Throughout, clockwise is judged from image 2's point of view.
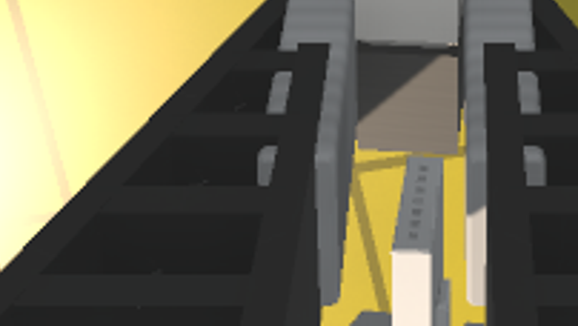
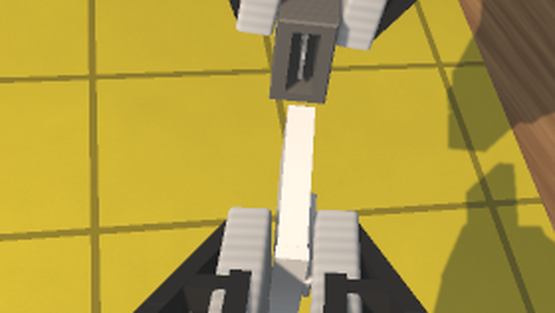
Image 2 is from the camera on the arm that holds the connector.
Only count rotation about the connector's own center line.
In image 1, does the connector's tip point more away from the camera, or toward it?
Toward
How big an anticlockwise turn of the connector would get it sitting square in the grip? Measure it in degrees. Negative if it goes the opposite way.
+5
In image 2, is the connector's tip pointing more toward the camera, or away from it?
Away
